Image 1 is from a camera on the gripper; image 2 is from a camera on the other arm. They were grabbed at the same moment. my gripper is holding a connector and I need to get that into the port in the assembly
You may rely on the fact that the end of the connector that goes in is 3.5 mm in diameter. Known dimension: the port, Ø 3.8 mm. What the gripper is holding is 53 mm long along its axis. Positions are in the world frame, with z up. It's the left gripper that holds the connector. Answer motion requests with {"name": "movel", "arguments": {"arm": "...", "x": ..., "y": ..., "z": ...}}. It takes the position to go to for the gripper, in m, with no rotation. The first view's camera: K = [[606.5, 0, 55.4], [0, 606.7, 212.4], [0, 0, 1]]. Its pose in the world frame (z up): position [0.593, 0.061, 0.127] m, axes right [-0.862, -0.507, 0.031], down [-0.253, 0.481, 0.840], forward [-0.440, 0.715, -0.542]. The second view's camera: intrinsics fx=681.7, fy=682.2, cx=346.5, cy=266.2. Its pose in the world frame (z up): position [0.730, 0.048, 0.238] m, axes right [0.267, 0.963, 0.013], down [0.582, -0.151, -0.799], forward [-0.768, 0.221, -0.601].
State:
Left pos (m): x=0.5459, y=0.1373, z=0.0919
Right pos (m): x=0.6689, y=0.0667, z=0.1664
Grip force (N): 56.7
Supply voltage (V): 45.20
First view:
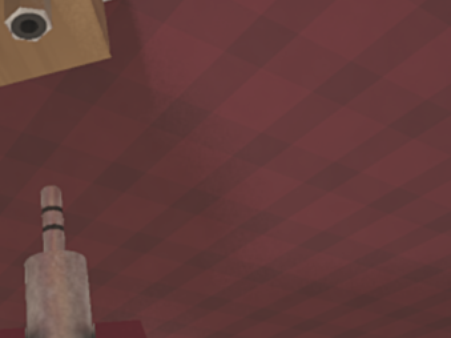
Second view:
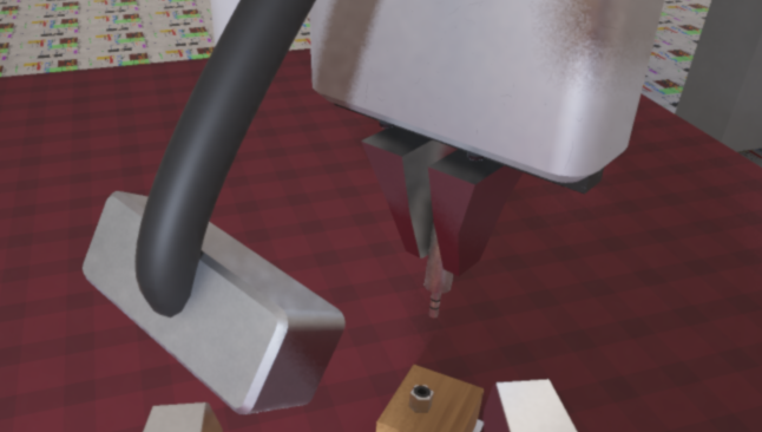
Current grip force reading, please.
56.7 N
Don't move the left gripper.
{"name": "movel", "arguments": {"arm": "left", "x": 0.5459, "y": 0.1373, "z": 0.0919}}
